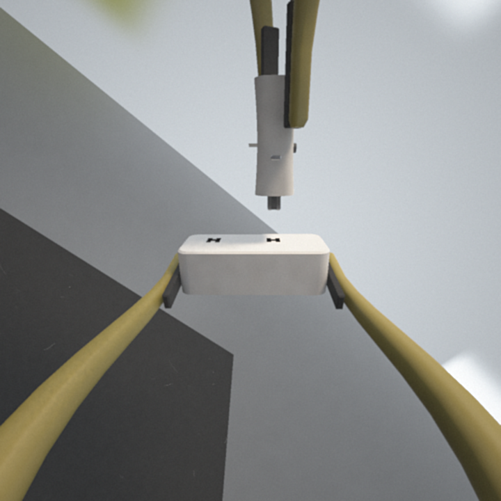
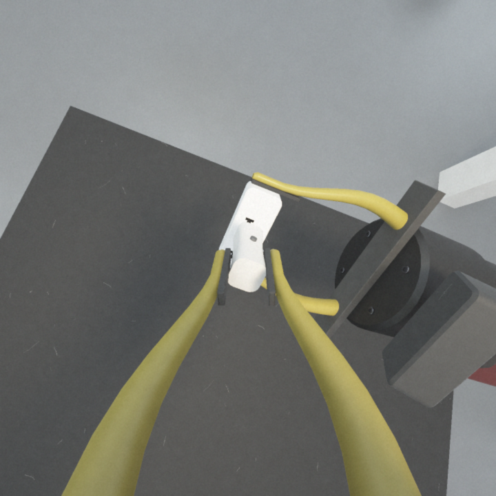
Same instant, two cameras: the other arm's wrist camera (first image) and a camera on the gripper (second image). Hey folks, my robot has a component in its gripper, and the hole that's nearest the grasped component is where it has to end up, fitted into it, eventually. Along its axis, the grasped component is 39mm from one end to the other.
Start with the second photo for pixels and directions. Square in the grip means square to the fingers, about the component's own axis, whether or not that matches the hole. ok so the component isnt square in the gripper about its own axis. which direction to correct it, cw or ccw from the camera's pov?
ccw
